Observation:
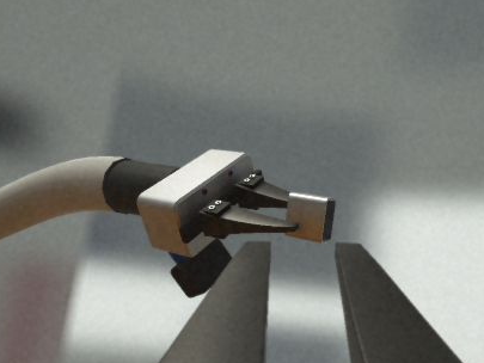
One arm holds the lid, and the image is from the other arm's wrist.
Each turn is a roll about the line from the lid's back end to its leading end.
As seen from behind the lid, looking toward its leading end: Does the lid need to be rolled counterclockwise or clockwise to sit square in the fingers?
clockwise

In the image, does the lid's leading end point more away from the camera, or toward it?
toward

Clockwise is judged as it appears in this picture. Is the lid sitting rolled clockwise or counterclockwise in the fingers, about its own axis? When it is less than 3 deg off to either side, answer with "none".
clockwise
